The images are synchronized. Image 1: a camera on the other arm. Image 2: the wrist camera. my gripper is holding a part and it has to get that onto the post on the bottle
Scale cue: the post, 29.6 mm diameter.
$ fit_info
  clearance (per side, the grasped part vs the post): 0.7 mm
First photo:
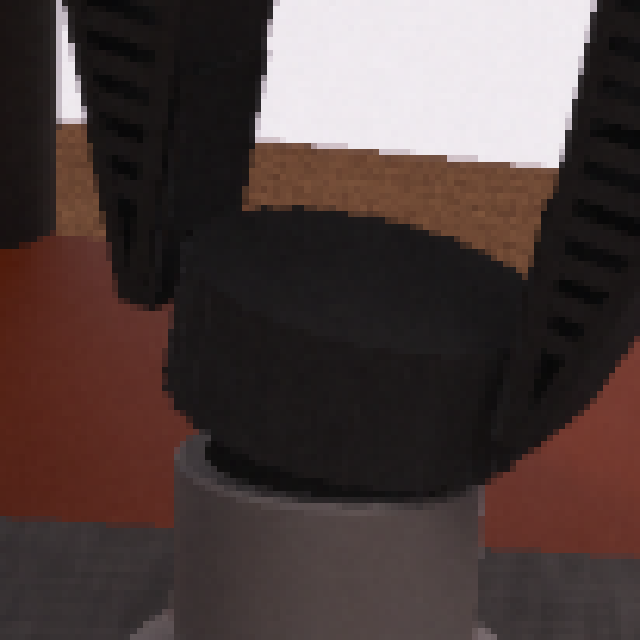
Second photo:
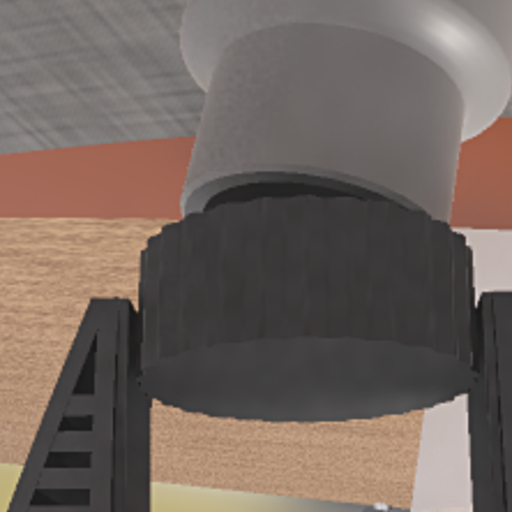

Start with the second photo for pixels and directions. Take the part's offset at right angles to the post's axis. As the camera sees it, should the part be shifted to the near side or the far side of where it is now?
the far side
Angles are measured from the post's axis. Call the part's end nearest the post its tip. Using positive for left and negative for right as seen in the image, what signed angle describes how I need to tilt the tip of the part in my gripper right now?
-10°
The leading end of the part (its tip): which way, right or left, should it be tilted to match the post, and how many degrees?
Right, 10°
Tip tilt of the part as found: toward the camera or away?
As found, the tip is tilted 2° toward the camera.
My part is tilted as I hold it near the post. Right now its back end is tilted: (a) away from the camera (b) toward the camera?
a
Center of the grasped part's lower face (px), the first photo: (345, 407)
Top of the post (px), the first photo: (331, 456)
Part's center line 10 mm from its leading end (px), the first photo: (365, 311)
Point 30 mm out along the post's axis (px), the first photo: (345, 140)
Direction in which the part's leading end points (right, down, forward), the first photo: [-0.22, 0.86, 0.47]
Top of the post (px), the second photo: (311, 234)
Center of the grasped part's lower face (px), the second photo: (306, 263)
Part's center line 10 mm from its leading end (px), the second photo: (307, 354)
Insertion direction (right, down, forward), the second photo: [0.13, -0.94, 0.31]
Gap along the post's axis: 4 mm
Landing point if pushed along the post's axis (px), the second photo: (313, 226)
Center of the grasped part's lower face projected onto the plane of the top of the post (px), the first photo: (343, 450)
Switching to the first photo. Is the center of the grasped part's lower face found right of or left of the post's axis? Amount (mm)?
1 mm right
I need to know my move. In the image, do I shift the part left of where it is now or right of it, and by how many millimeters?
Left of it, 1 mm
